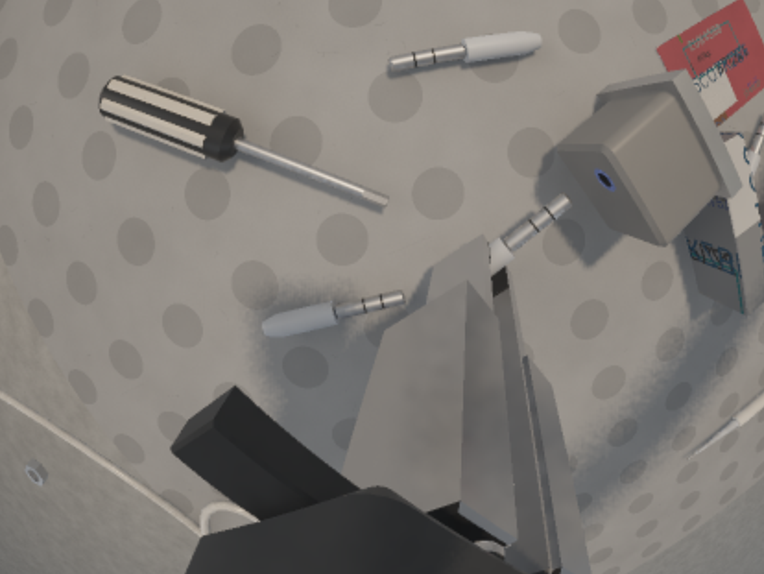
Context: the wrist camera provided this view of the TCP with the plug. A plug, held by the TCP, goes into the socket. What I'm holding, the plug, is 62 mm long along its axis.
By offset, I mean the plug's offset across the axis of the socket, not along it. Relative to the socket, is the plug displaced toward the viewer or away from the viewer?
Away from the viewer

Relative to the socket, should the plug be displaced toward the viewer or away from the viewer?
Toward the viewer

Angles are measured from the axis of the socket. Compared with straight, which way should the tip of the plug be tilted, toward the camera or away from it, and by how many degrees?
Away from the camera, 8°

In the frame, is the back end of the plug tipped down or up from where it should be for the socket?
up

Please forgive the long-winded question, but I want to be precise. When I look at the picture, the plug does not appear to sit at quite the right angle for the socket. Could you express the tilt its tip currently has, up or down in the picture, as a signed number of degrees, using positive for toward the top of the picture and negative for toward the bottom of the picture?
-3°

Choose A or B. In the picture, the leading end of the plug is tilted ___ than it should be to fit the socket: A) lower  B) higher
A

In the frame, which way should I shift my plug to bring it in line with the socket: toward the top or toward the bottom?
bottom

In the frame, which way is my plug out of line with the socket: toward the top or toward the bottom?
top

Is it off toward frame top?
Yes
